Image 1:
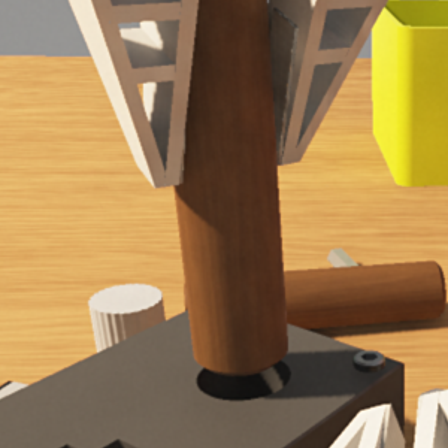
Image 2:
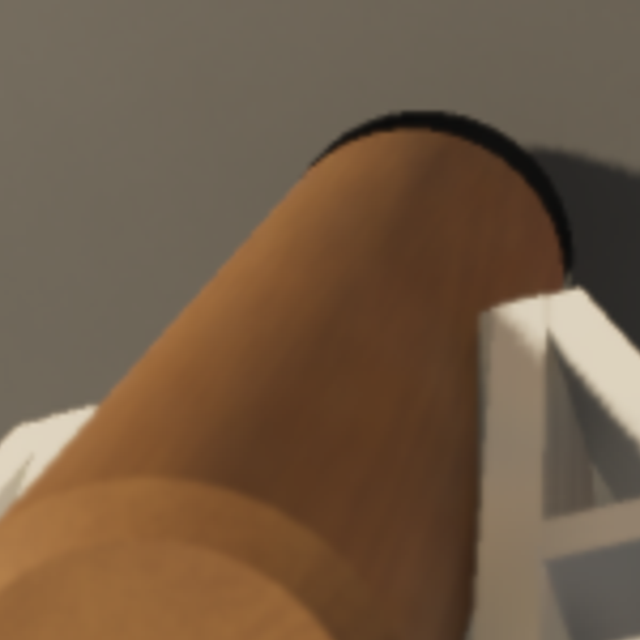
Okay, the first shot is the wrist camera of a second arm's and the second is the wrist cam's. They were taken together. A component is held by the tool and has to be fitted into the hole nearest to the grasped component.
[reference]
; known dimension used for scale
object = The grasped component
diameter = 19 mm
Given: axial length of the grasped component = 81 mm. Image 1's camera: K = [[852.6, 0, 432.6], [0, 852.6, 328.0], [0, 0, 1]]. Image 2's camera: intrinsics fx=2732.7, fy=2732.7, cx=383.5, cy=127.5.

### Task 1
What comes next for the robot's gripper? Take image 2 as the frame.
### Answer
It's lined up and straight, so slide it straight in.
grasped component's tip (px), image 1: [242, 356]
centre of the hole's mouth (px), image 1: [244, 376]
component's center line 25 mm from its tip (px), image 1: [231, 242]
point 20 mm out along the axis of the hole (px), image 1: [236, 288]
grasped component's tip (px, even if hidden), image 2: [416, 272]
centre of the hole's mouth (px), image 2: [426, 255]
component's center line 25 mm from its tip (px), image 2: [364, 367]
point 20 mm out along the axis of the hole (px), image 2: [388, 325]
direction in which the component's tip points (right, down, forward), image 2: [0.13, -0.16, 0.98]
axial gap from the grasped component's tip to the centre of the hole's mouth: 4.7 mm
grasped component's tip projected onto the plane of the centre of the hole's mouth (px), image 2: [424, 257]
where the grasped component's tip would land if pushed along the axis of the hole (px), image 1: [243, 376]
